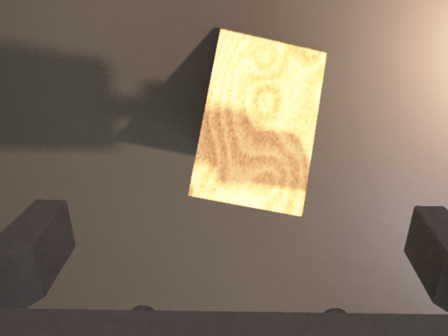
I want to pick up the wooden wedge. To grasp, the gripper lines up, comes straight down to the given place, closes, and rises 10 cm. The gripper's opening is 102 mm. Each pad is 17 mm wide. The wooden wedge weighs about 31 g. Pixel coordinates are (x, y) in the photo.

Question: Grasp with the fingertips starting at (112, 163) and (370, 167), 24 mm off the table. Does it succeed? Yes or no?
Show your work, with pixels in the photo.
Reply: Way in: clear.
The fingers overlap it by 16 mm from their tips.
Width at the pads: 45 mm
Once gripped, the pads press on it about 5° from head-on.
Weight: about 31 g
Center of mass: (255, 133), 12 mm horizontally from the middle of where it's gripped
The pads can hold that.
Answer: Yes
